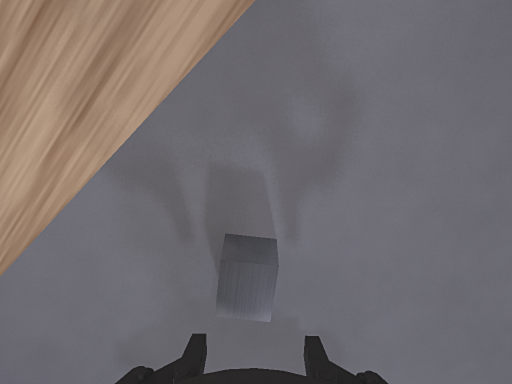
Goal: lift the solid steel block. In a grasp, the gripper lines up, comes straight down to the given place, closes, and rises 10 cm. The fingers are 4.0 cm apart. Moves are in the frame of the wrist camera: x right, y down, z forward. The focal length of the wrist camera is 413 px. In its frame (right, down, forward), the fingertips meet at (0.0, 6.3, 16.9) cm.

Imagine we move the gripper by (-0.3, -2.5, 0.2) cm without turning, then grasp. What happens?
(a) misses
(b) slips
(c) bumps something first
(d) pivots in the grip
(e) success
e
